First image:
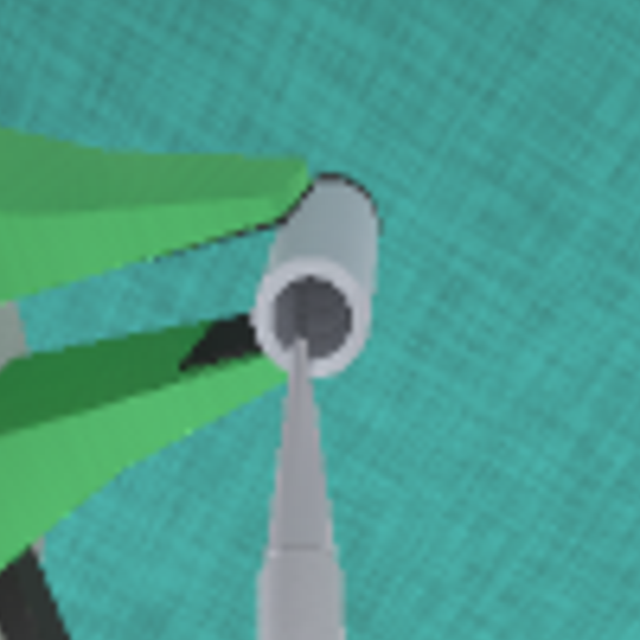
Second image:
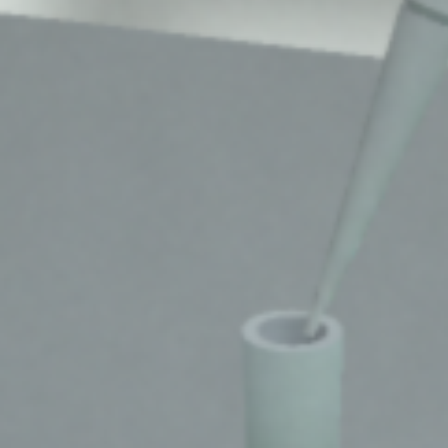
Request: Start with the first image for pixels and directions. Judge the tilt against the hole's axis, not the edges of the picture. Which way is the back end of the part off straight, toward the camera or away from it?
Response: Away from the camera, by 17°.
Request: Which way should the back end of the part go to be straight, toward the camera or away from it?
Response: Toward the camera, by 17°.
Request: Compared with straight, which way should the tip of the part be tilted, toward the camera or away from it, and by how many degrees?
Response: Away from the camera, 17°
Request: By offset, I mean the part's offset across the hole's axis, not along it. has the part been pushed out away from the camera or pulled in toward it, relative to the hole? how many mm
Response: pushed out away from the camera, 2.6 mm
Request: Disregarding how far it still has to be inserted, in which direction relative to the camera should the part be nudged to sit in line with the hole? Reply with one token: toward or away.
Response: toward
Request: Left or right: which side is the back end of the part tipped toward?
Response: Right
